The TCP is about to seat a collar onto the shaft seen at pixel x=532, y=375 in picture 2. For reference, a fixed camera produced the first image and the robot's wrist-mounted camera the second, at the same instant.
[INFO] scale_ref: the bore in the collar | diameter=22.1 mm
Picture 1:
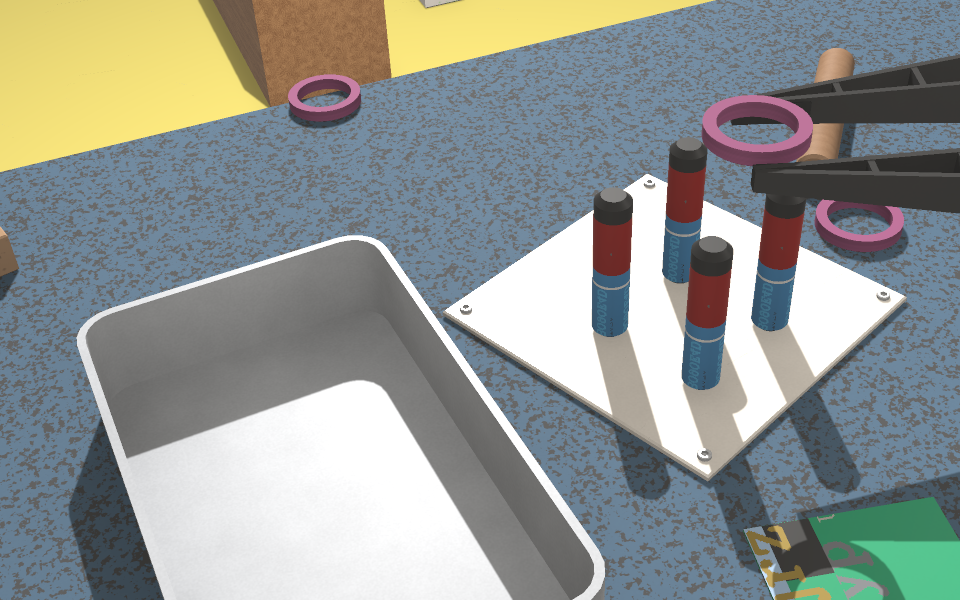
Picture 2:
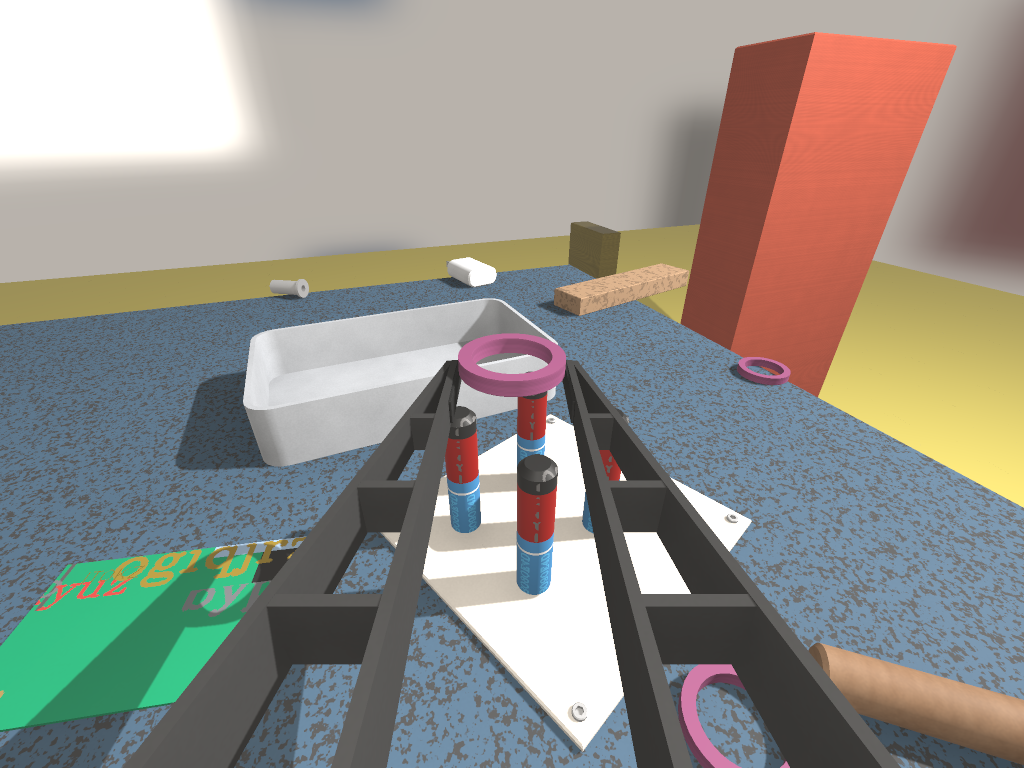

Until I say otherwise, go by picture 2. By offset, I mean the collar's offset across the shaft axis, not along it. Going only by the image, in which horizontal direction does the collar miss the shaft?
Leftward
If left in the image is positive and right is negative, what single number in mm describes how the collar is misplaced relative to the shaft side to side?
+6.7 mm
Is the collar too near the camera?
Yes
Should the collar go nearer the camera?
No
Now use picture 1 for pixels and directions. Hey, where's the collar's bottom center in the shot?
x=755, y=137
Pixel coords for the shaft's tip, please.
x=613, y=194
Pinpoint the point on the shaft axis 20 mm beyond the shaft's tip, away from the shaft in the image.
x=615, y=136
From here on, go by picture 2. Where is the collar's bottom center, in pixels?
x=511, y=370
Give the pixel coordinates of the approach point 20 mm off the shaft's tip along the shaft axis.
x=534, y=326
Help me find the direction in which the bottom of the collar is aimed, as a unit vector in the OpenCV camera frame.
[-0.01, 0.87, 0.50]
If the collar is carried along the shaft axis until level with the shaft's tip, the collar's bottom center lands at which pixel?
x=511, y=435
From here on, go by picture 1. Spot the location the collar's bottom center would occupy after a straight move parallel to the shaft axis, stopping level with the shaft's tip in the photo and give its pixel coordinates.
x=748, y=204
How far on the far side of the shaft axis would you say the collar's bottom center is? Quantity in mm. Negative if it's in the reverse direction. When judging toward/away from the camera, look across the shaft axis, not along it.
-1.1
